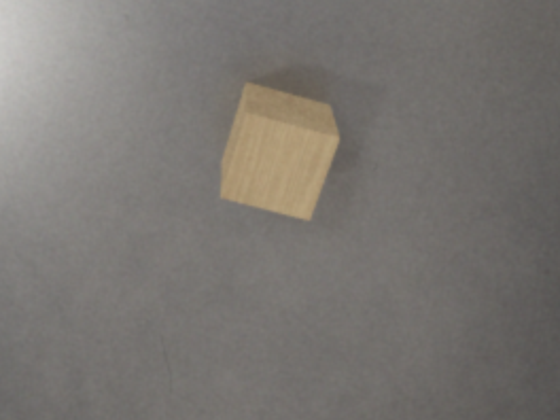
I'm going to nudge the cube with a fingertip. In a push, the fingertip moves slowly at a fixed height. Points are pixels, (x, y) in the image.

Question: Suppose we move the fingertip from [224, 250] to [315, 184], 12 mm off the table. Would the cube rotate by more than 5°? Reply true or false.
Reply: true
